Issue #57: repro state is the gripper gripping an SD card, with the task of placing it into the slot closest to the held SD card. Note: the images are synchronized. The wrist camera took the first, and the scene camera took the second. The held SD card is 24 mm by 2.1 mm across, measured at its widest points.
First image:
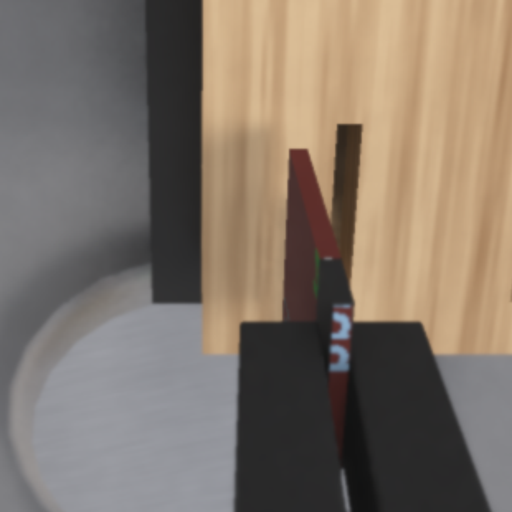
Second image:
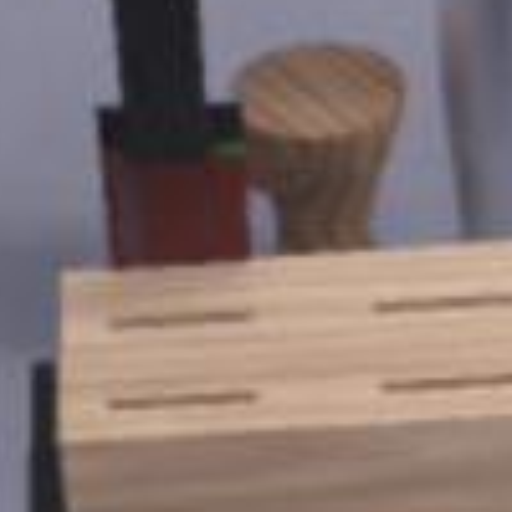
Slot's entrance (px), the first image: (343, 216)
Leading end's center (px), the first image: (293, 240)
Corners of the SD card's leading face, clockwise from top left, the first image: (288, 148), (307, 147), (298, 325), (281, 326)
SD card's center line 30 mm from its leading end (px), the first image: (332, 398)
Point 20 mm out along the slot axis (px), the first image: (362, 306)
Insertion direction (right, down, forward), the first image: [0.00, -0.50, 0.87]
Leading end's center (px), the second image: (181, 263)
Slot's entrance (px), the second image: (180, 320)
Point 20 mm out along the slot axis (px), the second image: (172, 219)
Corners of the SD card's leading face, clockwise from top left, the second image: (110, 264), (251, 255), (252, 262), (110, 271)
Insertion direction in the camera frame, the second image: [0.06, 0.71, 0.70]
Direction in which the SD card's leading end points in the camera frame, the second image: [0.06, 0.67, 0.74]
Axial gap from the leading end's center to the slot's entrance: 7.0 mm
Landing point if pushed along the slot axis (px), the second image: (184, 298)
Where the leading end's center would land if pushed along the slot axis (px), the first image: (290, 212)
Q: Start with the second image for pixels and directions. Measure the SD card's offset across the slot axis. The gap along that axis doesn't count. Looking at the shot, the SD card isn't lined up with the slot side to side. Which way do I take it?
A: Left
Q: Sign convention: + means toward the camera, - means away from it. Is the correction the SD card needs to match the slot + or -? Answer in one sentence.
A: The correction is +.
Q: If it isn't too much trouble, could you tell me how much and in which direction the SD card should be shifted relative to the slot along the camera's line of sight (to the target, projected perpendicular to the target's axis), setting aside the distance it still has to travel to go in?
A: 6.5 mm toward the camera
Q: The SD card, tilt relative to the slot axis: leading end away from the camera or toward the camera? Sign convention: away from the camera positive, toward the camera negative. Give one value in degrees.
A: +3.2
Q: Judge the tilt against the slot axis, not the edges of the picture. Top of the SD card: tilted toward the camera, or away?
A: Toward
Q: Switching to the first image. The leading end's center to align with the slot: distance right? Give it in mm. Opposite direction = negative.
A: +6.3
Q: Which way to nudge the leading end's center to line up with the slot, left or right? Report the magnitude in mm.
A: Right, 6.3 mm
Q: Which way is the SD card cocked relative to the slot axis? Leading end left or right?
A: Left
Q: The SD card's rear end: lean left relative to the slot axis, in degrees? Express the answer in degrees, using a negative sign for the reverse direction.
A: -3.1
